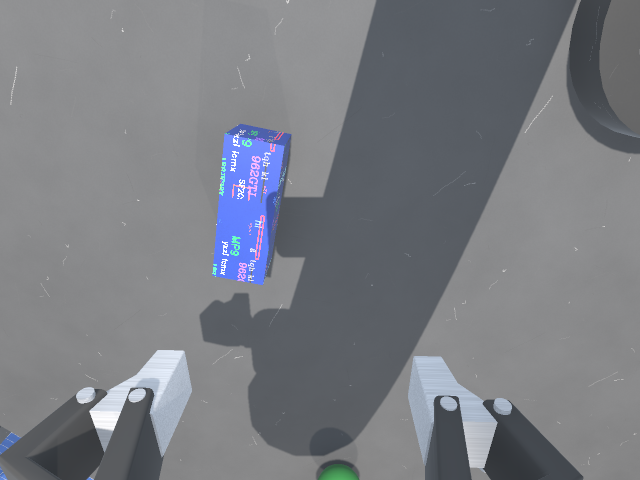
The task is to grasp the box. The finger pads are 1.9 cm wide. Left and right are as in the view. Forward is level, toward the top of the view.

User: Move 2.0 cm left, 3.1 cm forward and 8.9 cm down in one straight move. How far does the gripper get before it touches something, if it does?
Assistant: All the way
